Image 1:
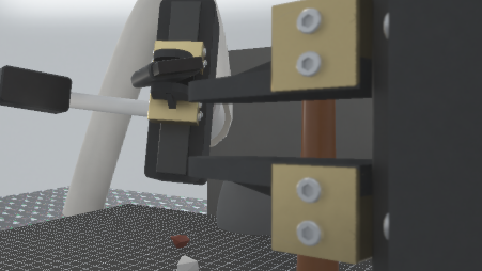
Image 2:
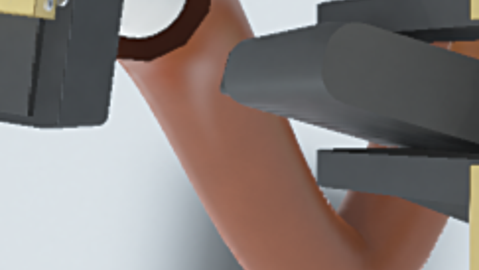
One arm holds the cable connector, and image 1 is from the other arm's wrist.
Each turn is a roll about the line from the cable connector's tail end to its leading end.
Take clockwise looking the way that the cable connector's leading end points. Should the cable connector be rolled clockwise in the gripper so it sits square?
No

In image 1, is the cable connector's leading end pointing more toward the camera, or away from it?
Toward

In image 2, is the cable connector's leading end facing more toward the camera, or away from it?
Away

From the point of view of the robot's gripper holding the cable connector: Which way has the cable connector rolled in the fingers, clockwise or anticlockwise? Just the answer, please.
Clockwise
